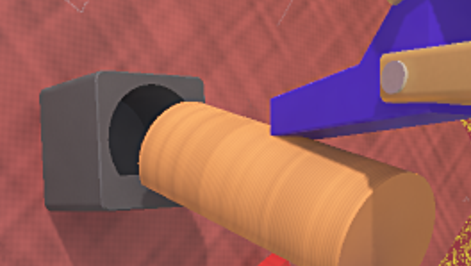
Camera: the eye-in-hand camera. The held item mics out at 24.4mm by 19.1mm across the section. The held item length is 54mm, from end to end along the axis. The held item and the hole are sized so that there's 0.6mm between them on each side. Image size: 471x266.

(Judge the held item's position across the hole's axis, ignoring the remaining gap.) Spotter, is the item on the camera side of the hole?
No
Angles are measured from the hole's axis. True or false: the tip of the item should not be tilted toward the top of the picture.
True
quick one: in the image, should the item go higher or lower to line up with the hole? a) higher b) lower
a
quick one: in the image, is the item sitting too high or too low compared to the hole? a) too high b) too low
b
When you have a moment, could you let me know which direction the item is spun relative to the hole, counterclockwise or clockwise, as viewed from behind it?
Clockwise
